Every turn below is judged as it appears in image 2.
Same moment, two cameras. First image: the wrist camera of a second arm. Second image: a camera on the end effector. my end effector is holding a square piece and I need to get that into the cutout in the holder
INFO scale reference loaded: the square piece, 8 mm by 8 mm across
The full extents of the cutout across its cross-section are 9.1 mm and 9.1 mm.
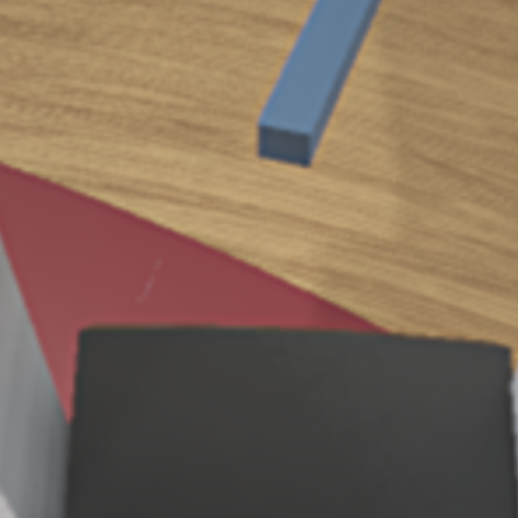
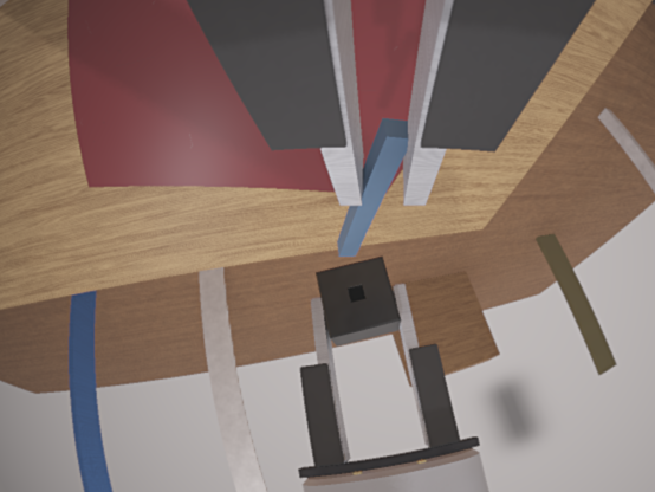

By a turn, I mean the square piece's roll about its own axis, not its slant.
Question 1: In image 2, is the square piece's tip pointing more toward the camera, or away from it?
away
